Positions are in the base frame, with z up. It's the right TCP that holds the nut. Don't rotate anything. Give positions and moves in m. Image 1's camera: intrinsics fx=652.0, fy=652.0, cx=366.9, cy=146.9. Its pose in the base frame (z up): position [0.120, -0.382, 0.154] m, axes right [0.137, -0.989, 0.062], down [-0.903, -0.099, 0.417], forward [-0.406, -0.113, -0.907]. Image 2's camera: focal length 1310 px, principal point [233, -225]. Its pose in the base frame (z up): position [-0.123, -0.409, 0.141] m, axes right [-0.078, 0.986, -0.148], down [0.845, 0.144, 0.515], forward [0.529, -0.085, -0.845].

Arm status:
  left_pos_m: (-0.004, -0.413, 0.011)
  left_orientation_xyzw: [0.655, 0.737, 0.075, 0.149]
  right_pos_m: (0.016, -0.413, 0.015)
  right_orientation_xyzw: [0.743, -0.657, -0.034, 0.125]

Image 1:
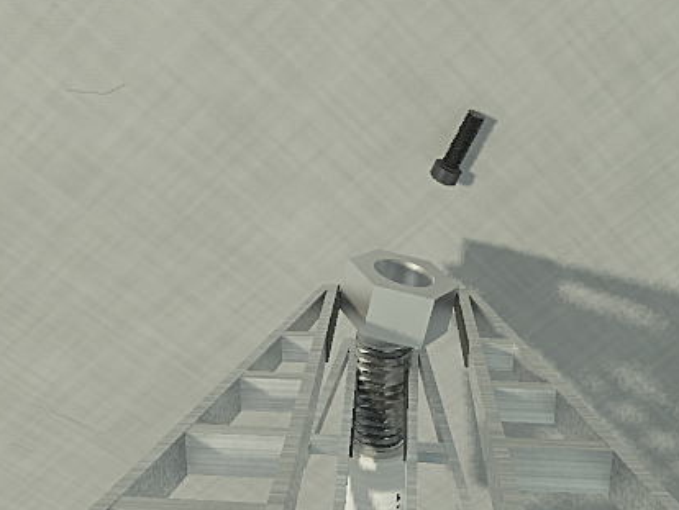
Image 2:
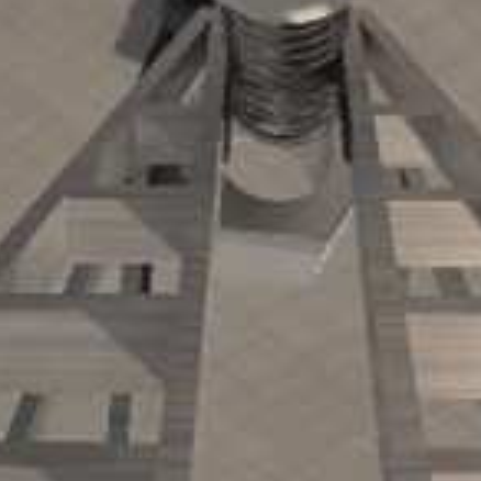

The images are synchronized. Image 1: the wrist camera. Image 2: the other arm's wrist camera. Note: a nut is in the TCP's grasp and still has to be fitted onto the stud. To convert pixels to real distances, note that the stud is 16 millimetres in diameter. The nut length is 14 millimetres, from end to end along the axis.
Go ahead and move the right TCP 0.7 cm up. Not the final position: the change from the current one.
(0.000, 0.000, 0.007)
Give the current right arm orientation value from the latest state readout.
[0.743, -0.657, -0.034, 0.125]
